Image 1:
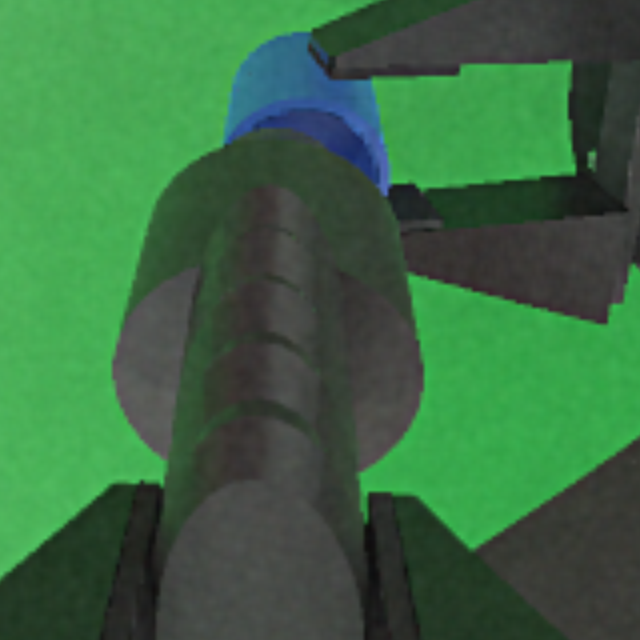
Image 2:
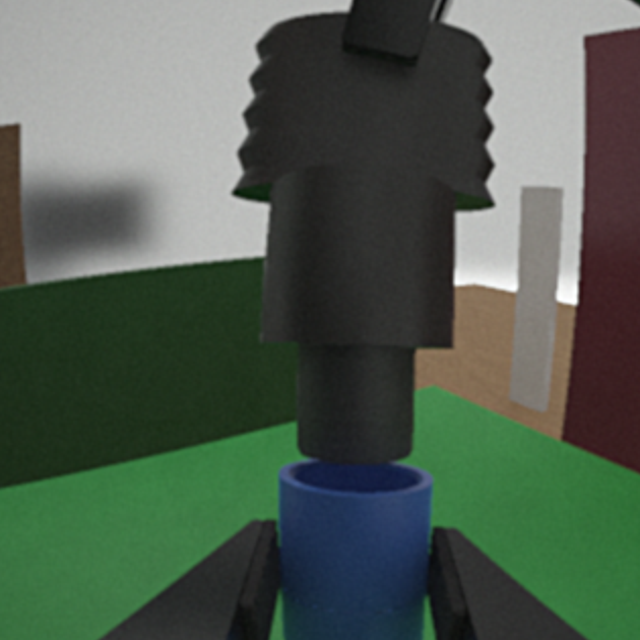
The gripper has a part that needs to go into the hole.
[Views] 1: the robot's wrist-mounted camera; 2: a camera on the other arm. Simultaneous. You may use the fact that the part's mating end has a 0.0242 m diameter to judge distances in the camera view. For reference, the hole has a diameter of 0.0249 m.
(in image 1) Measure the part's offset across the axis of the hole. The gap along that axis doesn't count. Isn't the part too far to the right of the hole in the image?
No

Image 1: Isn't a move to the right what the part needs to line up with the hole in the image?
Yes

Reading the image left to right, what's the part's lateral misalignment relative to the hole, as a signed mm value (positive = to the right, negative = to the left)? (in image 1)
-4.8 mm
